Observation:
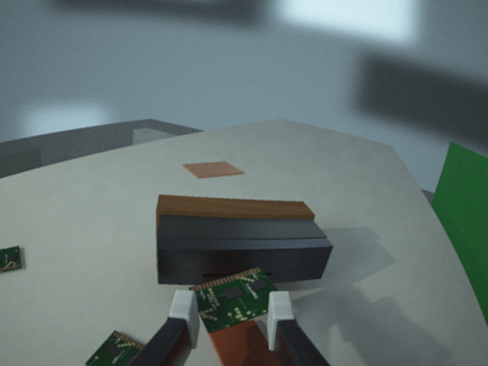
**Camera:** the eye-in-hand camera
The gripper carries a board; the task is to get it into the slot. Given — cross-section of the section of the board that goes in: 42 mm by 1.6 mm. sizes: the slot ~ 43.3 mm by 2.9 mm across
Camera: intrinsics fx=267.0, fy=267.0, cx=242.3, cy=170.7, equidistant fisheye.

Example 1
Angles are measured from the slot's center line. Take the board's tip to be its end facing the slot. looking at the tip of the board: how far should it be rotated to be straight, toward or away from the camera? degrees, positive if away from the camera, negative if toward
+5°
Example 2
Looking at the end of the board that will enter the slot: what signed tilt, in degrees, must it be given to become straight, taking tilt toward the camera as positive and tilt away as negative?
-5°
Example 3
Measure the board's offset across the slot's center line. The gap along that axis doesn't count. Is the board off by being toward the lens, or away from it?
Toward the lens, 11.8 mm.
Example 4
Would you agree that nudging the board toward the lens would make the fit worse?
Yes
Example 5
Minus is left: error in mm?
-7.4 mm
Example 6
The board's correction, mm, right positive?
7.4 mm
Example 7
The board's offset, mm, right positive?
-7.4 mm
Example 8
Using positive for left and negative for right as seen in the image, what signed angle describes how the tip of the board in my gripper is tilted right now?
13°
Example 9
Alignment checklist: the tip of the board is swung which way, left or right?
left
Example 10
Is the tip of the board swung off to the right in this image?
No.
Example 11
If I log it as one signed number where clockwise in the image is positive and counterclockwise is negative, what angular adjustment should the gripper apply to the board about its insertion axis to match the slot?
8°
